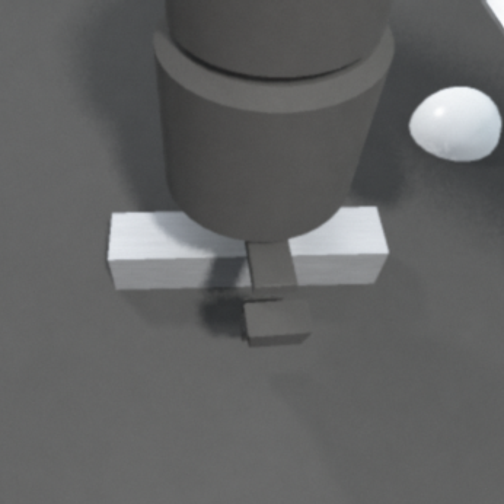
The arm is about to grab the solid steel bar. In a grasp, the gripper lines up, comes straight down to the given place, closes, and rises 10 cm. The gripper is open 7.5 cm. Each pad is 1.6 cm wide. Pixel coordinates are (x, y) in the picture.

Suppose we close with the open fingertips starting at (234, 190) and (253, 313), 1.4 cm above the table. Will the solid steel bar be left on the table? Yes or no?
No
